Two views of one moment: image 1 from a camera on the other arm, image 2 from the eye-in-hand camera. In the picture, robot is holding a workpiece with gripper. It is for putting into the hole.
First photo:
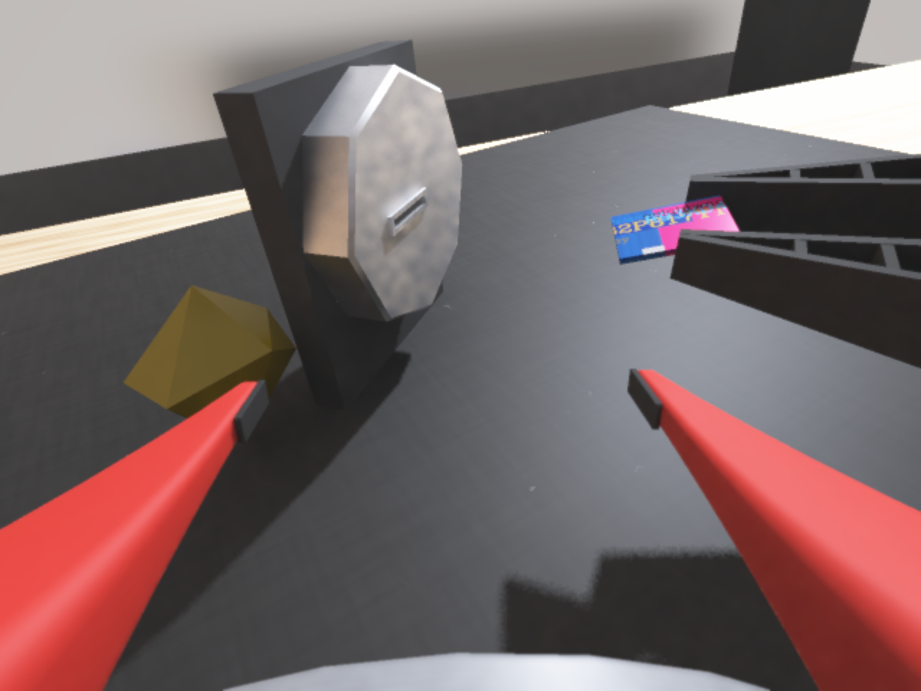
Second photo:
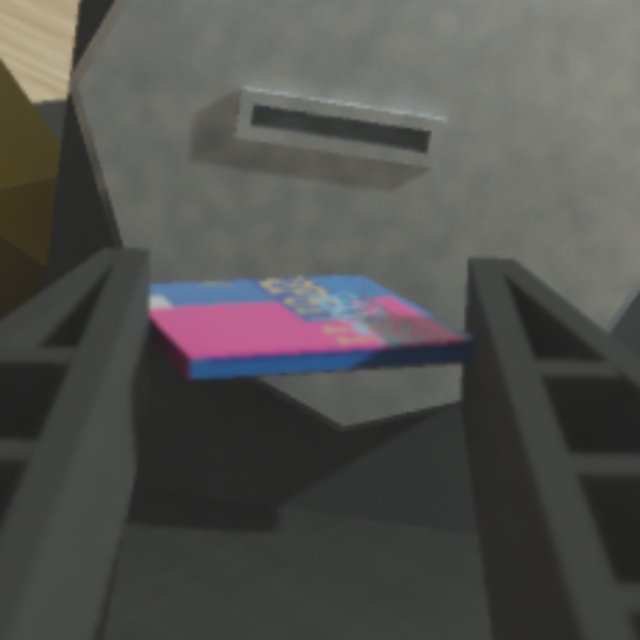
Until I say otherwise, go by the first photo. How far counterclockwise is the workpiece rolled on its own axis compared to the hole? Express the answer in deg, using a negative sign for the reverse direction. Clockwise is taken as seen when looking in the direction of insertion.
7
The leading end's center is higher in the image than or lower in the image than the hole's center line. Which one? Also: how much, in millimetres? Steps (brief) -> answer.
Leading end at [615, 239], hole at [410, 211]
Gap along the axis ≈ 75.0 mm
Pushed straight in, it lands at [396, 221]
Its miss has a component of 11.8 px down in the image
Scale that way ≈ 2.86 px/mm
Offset = 11.8 / 2.86 = 4.1 mm
=> lower, 4.1 mm
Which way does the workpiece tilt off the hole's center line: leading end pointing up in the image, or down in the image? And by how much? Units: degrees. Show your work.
Leading end at [615, 239]
30 mm back along its center line: [723, 219]
If it were straight, that would be at [724, 248]
The difference has a component of 29.7 px up in the image
At about 3.65 px/mm, that's 29.7 / 3.65 = 8.1 mm
Its back end leans asin(8.1 / 30) = 16° that way, so its leading end points down in the image
=> down, 16 degrees
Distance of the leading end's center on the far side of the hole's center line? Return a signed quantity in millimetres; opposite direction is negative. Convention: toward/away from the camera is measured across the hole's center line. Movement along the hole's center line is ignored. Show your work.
The first photo: leading end at [615, 239], hole at [410, 211]
The second photo: leading end at [243, 290], hole at [340, 129]
Let g be the gap along the axis, d the offset away from the first photo's camera, and s the offset downward in the first photo
s ≈ 4.1 mm
In the first photo it looks 61.6 mm out along the axis: 0.88 g + 0.47 d - 0.01 s = 61.6
In the second photo it looks -10.6 mm across the axis (right is positive): 0.8 d - 0.6 s = -10.6
Solving: g = 75.5 mm, d = -10.2 mm
=> -10.2
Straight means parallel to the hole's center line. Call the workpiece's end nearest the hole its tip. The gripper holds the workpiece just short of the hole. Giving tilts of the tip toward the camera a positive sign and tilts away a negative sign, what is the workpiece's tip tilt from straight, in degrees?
+9°
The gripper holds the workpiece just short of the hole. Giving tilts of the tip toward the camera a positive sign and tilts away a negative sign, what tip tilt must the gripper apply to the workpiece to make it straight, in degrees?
-9°
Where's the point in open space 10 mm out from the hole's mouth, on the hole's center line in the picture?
[435, 212]
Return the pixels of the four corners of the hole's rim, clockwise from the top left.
[394, 220], [425, 194], [426, 202], [395, 229]
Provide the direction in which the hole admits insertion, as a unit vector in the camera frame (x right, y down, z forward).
[-0.92, -0.16, 0.36]
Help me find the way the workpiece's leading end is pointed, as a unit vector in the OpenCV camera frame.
[-0.95, 0.14, 0.27]
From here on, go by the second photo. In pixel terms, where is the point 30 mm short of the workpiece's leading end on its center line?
[328, 354]
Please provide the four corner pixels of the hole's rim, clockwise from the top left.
[253, 103], [431, 131], [427, 154], [250, 126]
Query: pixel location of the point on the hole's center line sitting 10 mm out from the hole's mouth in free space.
[341, 146]
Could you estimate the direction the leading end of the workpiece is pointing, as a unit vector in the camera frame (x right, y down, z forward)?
[-0.29, -0.12, 0.95]
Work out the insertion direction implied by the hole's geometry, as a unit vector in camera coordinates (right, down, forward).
[-0.01, -0.27, 0.96]
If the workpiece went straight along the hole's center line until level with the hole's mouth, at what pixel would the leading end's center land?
[264, 114]
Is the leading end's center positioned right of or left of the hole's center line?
left
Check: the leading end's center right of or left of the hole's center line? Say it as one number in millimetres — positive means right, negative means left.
-10.7
